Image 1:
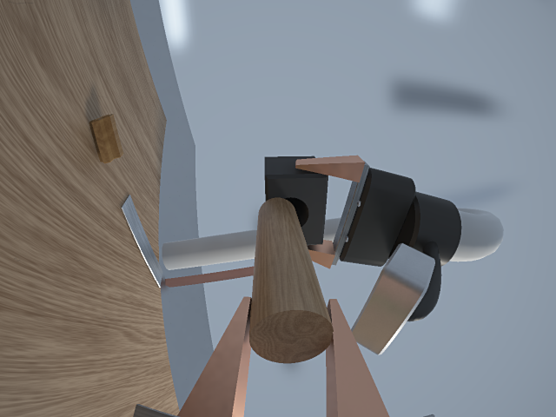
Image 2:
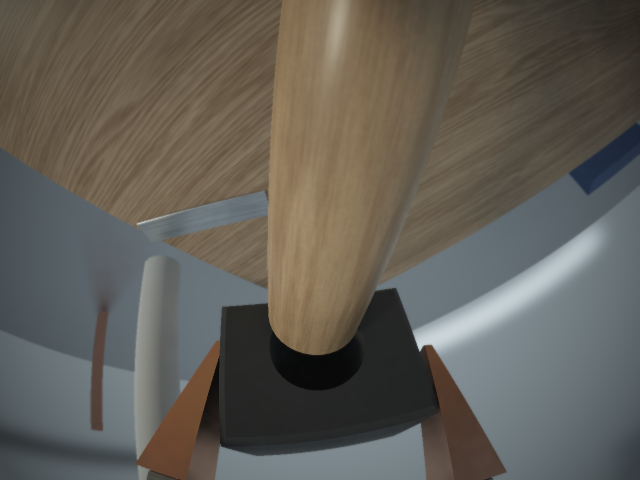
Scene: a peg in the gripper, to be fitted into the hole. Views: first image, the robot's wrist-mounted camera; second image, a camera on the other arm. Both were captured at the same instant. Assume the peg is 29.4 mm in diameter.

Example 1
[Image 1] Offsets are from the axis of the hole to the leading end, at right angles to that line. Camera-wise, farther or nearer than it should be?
Nearer
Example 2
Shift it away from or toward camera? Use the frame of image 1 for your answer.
Away
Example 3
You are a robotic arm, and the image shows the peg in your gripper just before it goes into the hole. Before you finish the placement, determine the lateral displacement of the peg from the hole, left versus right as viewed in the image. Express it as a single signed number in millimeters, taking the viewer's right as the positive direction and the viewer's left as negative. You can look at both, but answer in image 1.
-10 mm
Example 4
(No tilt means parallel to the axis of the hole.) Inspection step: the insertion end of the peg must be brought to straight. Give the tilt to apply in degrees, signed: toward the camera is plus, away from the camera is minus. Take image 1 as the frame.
6.6°
